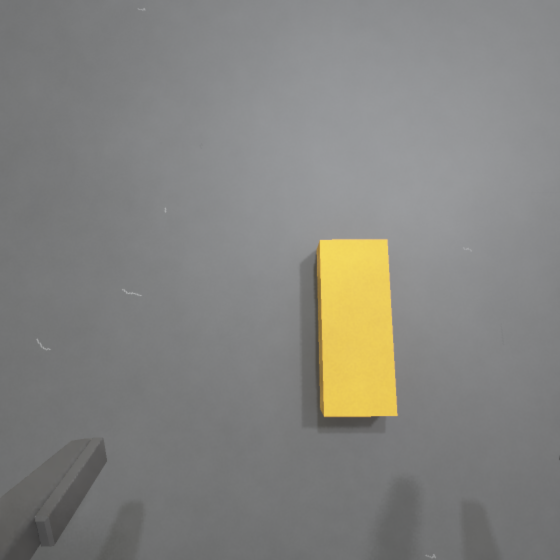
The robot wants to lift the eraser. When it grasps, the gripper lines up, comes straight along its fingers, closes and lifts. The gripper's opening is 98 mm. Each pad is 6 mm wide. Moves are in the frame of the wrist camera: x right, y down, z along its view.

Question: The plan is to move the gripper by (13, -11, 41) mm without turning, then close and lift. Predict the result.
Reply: It's held firmly, and lifts cleanly.

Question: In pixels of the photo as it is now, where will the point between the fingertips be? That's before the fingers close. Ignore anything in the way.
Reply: (352, 356)
